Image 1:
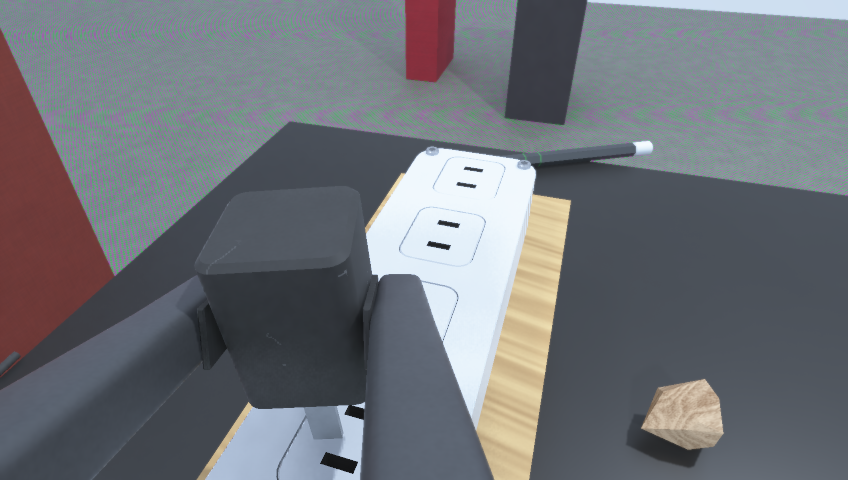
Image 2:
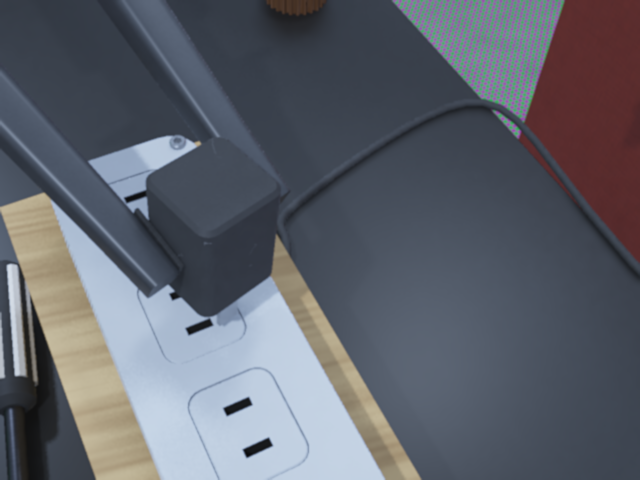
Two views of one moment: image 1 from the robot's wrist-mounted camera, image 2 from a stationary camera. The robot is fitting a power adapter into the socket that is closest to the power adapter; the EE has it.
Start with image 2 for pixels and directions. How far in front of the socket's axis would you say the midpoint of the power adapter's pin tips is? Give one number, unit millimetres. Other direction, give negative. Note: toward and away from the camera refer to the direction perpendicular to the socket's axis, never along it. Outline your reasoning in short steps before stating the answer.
Image 2: tip at (212, 304), socket at (191, 309)
Image 1: tip at (332, 412), socket at (350, 437)
Let g be the gap along the axis, d the offset away from image 2's camera, and s the offset to the right in image 2
s ≈ 6.0 mm
In image 2 it looks 0.2 mm out along the axis: 0.53 g + 0.85 d - 0.02 s = 0.2
In image 1 it looks 6.0 mm out along the axis: 0.54 g - 0.6 d + 0.59 s = 6.0
Solving: g = 2.9 mm, d = -1.5 mm
Answer: 1.5

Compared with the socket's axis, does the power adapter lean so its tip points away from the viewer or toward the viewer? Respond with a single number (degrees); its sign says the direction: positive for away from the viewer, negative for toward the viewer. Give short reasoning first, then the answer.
If it were straight, the power adapter would be seen about 32° from end-on
It's seen about 33° from end-on
Its back end leans 33 - 32 = 1° away from the viewer, so its tip points toward the viewer
Answer: -1

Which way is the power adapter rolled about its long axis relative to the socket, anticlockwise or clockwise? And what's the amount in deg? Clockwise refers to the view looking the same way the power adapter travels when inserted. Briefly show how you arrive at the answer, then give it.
Across its tip, its midline runs from (203, 310) to (220, 298)
Matched to the socket, that would run from (201, 308) to (222, 301)
So it's rolled about 17° anticlockwise
Answer: anticlockwise, 17°
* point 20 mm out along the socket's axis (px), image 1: (343, 380)
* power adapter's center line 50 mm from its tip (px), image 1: (284, 230)
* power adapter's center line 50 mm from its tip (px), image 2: (213, 187)
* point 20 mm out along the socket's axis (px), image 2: (184, 269)
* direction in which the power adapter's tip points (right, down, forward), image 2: [-0.11, 0.61, 0.78]
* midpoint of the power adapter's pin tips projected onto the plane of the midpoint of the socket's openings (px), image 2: (212, 310)
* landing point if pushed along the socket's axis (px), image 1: (333, 419)

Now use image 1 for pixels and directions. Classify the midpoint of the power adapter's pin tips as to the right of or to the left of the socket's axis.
left

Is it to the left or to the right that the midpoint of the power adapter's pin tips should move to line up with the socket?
right
